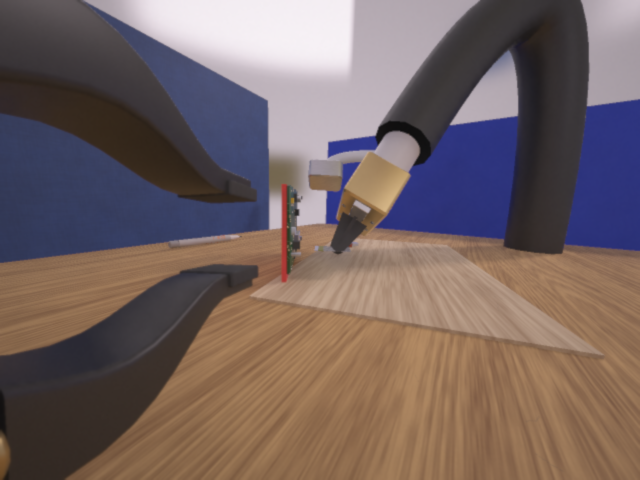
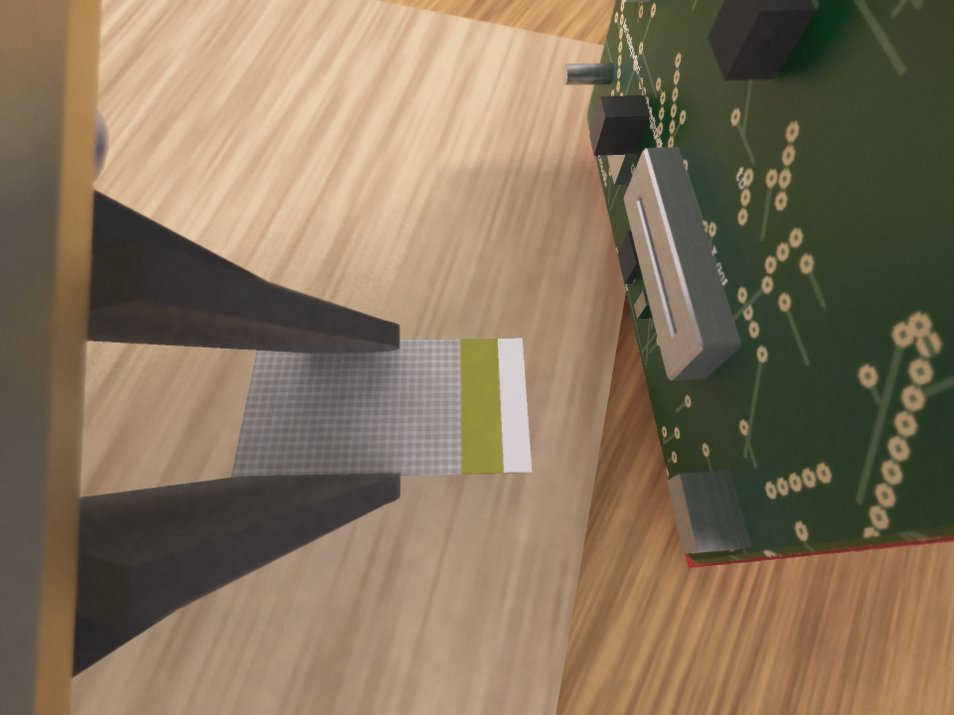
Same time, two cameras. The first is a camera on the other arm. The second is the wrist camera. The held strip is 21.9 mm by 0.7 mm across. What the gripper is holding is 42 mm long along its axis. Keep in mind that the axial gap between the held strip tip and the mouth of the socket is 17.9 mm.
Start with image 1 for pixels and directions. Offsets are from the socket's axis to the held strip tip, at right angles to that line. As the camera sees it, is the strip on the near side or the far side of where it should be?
the far side
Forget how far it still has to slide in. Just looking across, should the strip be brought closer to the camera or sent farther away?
closer
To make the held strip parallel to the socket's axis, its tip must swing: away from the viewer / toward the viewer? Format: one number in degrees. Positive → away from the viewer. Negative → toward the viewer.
-2.9
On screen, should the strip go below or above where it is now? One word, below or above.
above
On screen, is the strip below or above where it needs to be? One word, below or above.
below
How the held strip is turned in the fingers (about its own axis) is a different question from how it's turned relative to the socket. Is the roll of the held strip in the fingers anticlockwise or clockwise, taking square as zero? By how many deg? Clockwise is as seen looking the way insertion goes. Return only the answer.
Anticlockwise, 23.4 deg
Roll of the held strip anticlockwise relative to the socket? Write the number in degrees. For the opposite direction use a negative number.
+3.0
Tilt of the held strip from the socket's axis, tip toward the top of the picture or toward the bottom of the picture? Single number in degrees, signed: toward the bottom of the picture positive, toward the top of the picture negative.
-0.8
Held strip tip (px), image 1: (314, 248)
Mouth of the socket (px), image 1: (299, 236)
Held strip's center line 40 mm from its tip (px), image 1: (348, 249)
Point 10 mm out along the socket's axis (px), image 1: (308, 237)
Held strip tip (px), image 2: (526, 401)
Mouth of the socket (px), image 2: (655, 261)
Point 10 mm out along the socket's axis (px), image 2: (584, 264)
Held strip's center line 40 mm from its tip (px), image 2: (260, 405)
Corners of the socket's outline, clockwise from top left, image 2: (639, 195), (675, 330), (672, 335), (637, 201)
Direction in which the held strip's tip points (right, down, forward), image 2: [1.00, -0.01, 0.04]
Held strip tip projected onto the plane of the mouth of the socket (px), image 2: (640, 394)
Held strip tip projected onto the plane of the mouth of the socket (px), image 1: (299, 248)
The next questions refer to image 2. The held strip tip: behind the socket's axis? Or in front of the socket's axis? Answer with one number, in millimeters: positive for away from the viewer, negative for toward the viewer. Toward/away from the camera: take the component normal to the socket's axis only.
+8
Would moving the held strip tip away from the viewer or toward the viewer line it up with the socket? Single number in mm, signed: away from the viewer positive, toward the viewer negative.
-8
